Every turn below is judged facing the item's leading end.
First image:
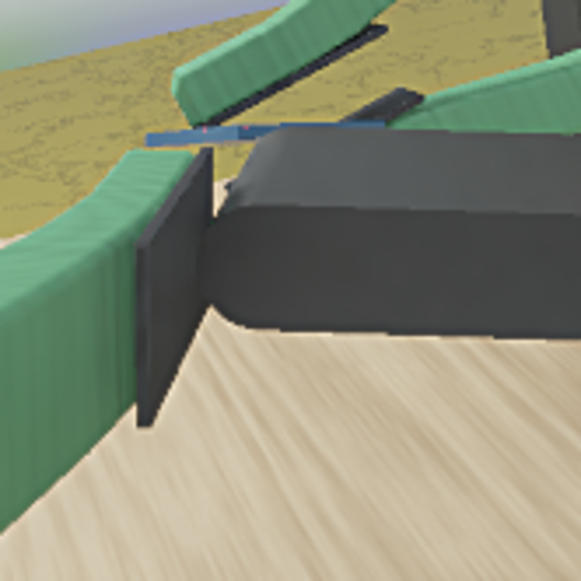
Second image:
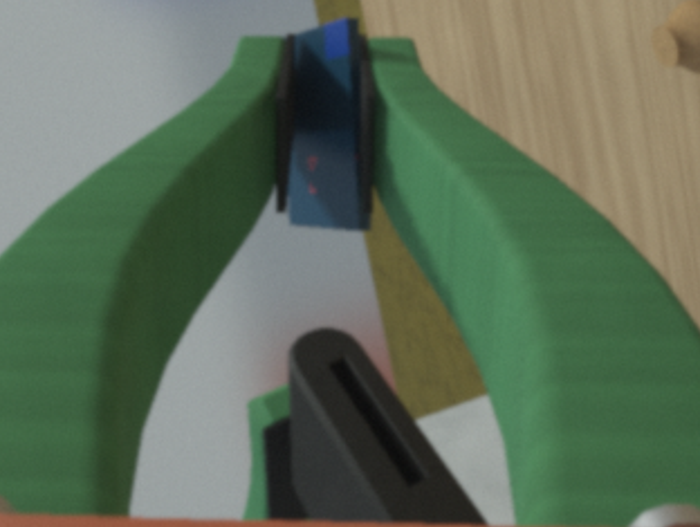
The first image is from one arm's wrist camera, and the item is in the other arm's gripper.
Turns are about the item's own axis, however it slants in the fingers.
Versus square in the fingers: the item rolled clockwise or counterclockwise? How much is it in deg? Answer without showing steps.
clockwise, 27.7 degrees
